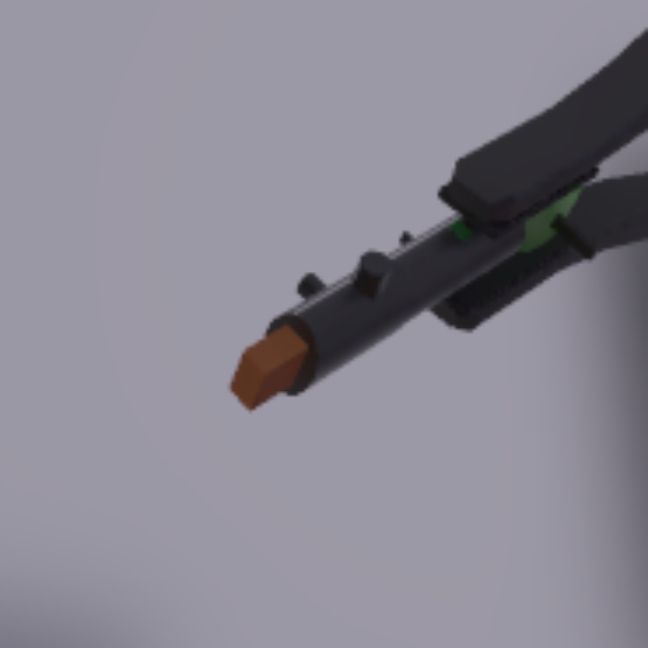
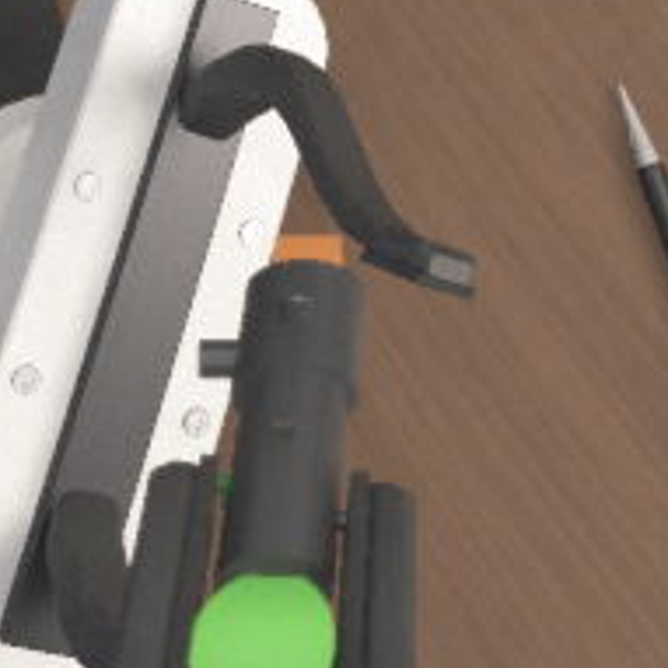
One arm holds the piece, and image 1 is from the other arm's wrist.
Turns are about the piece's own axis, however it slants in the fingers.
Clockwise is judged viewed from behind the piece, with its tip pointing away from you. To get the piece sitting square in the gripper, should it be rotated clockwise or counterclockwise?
clockwise
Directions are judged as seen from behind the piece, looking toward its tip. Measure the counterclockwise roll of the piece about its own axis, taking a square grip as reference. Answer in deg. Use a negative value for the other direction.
+8
